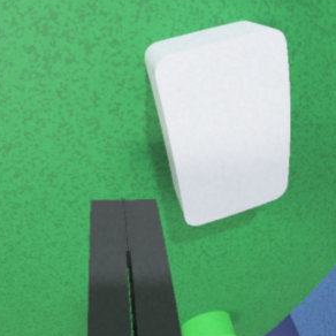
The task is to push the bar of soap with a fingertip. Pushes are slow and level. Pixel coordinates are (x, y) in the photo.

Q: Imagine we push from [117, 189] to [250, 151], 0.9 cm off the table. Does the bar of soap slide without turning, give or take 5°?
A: No
